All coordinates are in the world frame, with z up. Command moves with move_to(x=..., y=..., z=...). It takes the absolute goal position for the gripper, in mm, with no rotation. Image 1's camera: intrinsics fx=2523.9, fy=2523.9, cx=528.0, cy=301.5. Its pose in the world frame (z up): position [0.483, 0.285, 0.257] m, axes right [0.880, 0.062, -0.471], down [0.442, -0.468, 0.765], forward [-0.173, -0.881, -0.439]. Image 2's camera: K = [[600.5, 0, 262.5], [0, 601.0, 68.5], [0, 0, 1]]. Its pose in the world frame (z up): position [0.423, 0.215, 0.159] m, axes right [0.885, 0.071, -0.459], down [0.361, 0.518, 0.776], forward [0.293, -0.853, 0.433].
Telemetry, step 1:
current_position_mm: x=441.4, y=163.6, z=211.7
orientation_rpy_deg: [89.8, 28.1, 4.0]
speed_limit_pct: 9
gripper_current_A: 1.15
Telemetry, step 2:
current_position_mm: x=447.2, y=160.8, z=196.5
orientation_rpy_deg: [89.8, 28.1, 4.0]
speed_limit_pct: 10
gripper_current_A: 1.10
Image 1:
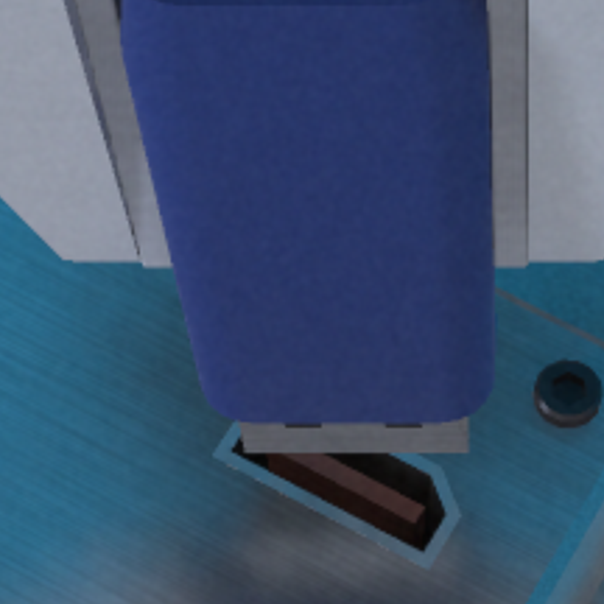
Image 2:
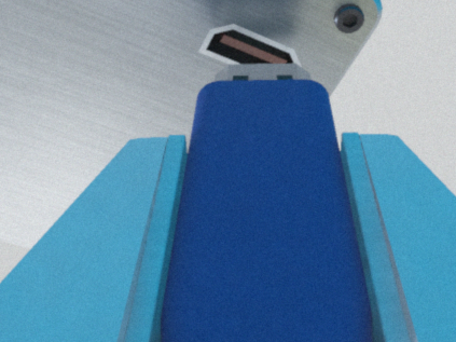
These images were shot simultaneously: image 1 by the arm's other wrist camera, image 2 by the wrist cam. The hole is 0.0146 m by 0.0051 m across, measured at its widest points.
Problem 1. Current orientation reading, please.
[89.8, 28.1, 4.0]
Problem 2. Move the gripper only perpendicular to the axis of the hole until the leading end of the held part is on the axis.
move_to(x=446.6, y=160.8, z=197.1)
